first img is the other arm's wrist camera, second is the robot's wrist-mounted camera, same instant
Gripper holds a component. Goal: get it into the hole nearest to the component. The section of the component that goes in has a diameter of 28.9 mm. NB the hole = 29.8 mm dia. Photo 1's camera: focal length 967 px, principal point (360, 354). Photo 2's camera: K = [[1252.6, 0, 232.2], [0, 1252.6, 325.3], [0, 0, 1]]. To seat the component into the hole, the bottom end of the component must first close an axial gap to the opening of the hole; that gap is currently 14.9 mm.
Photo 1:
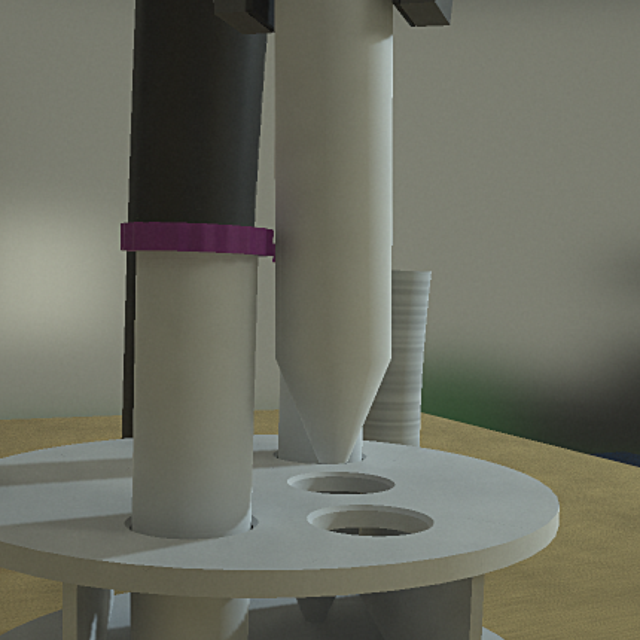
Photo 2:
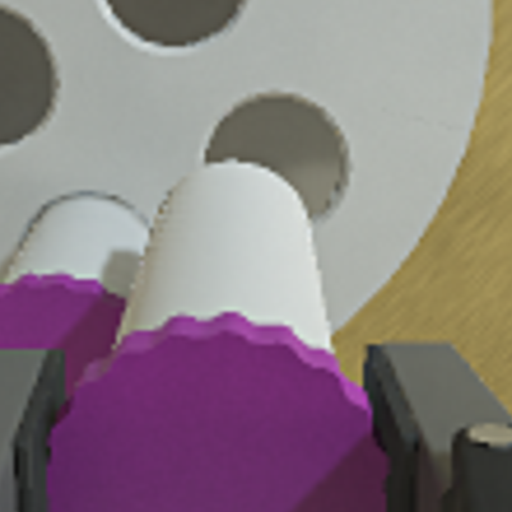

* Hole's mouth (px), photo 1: (370, 519)
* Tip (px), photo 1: (333, 461)
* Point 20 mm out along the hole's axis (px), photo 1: (373, 441)
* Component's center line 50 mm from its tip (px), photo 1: (333, 261)
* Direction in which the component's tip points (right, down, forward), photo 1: [0.00, 1.00, 0.06]
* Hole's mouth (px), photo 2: (273, 168)
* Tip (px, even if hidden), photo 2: (233, 207)
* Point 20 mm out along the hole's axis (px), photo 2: (279, 189)
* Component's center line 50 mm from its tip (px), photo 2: (228, 277)
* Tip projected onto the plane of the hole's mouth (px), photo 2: (231, 190)
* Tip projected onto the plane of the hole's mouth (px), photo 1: (331, 519)

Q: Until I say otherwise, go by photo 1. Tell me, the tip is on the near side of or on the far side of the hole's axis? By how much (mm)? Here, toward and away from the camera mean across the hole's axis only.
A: Near side, 1.9 mm

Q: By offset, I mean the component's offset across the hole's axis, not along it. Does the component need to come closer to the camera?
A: No.

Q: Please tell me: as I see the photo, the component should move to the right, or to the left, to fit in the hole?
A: To the right

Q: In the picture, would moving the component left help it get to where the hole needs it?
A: No

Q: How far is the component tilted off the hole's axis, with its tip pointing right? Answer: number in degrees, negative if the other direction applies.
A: 2

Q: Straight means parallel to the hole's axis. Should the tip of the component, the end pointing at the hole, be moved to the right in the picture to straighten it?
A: No

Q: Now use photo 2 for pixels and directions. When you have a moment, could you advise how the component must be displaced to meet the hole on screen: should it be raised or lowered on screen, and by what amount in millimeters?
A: Raised, 4.7 mm

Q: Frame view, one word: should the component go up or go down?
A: up
